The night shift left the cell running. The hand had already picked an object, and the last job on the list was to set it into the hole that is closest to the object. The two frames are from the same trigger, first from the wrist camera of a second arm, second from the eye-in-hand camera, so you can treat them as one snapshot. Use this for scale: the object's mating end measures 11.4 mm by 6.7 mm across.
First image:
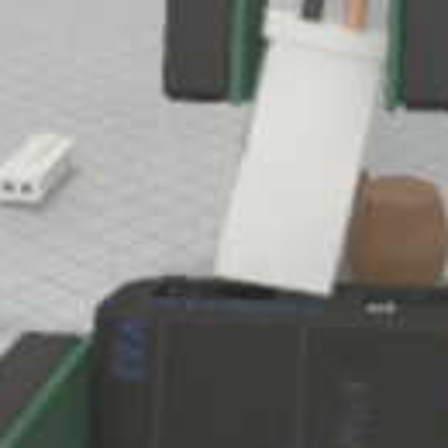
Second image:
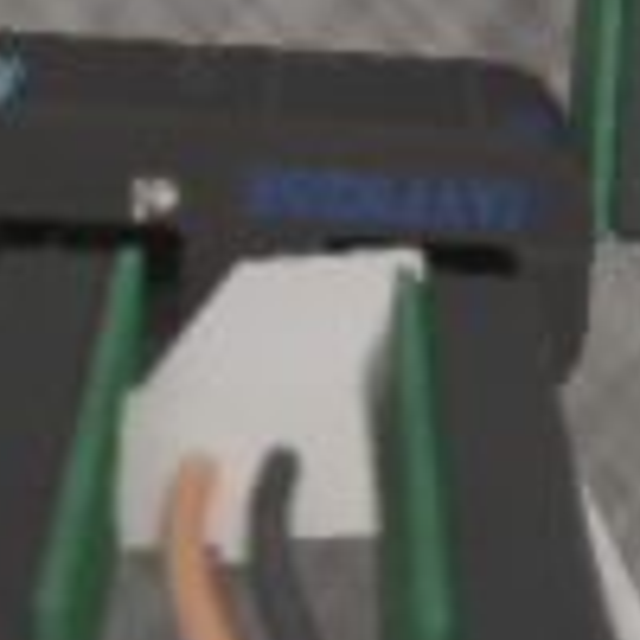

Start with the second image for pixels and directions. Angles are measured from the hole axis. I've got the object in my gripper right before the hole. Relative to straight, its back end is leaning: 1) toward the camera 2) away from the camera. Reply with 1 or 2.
1
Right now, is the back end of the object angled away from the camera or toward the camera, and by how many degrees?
Toward the camera, 5 degrees
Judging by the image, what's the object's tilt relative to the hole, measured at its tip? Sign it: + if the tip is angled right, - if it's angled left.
10°
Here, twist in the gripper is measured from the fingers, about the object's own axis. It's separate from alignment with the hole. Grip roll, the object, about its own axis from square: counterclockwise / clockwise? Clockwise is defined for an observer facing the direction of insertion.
counterclockwise
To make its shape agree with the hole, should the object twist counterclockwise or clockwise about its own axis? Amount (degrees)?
12° clockwise
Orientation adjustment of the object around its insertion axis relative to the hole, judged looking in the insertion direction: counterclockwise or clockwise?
clockwise
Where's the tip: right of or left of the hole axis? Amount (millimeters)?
5 mm left
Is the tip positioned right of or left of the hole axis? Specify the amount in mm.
5 mm left
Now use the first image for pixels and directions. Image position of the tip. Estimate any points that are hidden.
(271, 278)
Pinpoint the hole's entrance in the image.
(219, 290)
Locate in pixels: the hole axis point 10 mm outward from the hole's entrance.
(224, 187)
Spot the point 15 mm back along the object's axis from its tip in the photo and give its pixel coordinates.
(306, 129)
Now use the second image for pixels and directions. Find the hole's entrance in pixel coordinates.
(416, 297)
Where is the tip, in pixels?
(334, 310)
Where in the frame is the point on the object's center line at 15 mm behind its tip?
(283, 396)
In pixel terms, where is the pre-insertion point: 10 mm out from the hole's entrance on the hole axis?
(423, 365)
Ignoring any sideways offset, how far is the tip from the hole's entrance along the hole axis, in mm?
1 mm
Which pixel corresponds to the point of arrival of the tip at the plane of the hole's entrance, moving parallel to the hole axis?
(334, 302)
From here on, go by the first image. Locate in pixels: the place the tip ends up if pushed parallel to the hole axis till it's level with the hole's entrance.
(270, 291)
